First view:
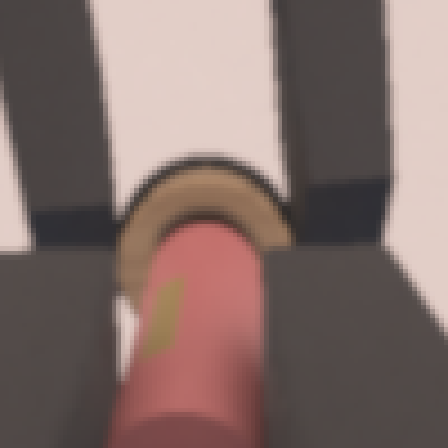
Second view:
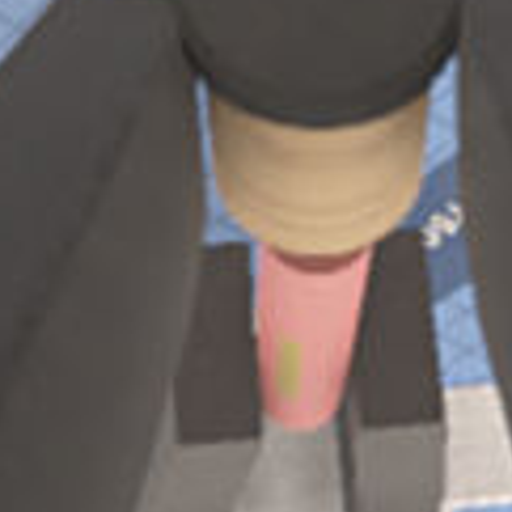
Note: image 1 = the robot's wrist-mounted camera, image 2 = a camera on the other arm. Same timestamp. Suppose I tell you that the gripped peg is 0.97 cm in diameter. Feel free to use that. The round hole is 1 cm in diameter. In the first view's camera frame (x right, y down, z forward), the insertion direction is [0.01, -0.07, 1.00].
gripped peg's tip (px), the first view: [205, 277]
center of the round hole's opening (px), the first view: [206, 266]
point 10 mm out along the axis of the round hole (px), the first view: [205, 278]
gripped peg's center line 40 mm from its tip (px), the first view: [189, 424]
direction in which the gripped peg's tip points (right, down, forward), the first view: [0.04, -0.19, 0.98]
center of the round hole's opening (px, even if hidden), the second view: [317, 160]
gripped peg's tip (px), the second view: [317, 220]
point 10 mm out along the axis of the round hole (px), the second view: [317, 220]
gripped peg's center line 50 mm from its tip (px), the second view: [300, 381]
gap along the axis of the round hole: 10 mm
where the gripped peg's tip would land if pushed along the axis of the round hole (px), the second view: [317, 161]
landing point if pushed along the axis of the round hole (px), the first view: [206, 265]

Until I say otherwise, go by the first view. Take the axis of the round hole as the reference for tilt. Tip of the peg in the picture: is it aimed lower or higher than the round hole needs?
higher

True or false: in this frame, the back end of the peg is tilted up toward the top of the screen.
False

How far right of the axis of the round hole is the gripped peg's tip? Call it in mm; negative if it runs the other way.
0

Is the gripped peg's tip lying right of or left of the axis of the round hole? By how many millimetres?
0 mm
